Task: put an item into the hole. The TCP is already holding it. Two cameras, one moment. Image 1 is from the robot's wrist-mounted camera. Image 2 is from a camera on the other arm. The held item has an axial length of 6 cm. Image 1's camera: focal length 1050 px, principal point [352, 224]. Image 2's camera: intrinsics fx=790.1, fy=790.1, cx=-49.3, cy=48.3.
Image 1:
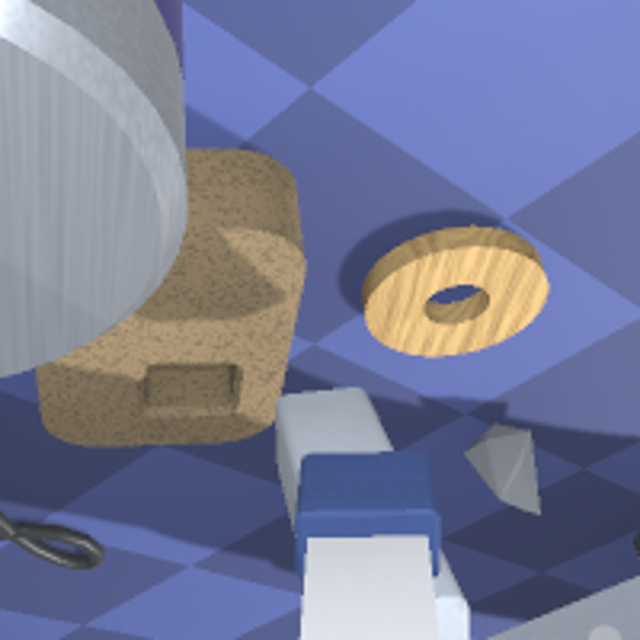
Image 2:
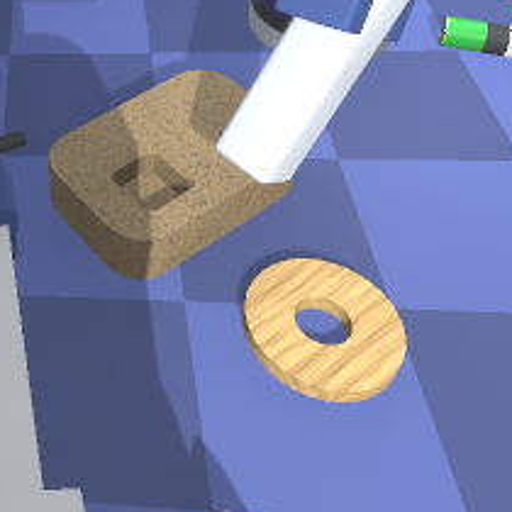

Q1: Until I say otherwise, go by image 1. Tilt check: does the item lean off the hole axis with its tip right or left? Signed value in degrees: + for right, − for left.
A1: -4
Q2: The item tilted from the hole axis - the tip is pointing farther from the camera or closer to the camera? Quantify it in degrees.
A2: Farther, 34 degrees
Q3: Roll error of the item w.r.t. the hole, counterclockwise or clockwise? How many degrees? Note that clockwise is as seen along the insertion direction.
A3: Counterclockwise, 5 degrees
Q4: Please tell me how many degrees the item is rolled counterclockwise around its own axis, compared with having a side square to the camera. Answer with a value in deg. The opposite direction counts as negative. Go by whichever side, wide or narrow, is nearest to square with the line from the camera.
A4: -16
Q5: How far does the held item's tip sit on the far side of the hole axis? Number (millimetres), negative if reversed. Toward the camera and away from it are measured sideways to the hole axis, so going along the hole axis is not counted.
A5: -9.7
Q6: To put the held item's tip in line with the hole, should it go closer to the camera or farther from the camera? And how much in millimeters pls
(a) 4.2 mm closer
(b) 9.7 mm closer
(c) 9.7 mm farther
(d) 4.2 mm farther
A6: c
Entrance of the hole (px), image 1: [189, 390]
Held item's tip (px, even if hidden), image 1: [321, 430]
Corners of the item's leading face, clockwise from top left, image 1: [279, 397], [361, 389], [362, 462], [282, 472]
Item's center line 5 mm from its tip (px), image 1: [326, 444]
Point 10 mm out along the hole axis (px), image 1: [191, 438]
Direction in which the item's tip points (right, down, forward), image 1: [-0.19, -0.28, 0.94]
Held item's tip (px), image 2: [250, 165]
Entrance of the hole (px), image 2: [150, 177]
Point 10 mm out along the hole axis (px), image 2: [152, 152]
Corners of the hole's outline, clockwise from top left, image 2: [107, 172], [152, 147], [194, 182], [147, 210]
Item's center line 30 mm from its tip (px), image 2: [314, 64]
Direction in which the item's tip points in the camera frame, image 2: [-0.39, 0.86, 0.33]
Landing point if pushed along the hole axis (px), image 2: [242, 206]
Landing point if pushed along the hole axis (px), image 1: [312, 352]
